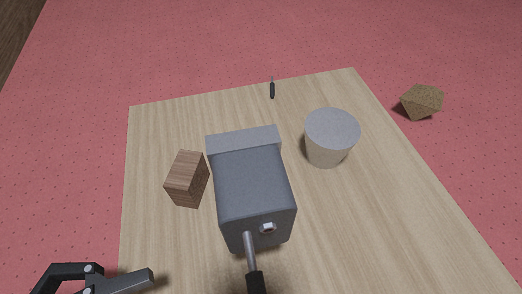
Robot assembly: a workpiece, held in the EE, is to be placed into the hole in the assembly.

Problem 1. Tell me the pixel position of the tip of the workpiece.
(246, 231)
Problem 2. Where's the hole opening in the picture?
(268, 230)
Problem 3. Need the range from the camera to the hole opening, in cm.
16.0 cm
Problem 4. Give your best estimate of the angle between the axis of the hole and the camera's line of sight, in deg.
73
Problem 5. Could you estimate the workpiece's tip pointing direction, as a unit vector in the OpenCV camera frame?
[-0.21, -0.76, 0.61]
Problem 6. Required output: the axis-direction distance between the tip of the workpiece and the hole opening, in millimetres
9.2
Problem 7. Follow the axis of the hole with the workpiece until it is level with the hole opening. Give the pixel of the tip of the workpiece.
(242, 213)
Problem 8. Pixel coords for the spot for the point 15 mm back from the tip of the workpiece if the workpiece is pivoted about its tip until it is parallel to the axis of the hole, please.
(252, 266)
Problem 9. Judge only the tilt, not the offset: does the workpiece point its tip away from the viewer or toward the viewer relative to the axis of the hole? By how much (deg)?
3 degrees away
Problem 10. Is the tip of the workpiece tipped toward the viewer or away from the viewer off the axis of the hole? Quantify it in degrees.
3 degrees away
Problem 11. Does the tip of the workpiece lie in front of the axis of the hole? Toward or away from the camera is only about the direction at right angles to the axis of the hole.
yes
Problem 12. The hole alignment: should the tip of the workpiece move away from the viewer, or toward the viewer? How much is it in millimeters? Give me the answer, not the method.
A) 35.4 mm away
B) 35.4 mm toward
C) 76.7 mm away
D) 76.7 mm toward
A
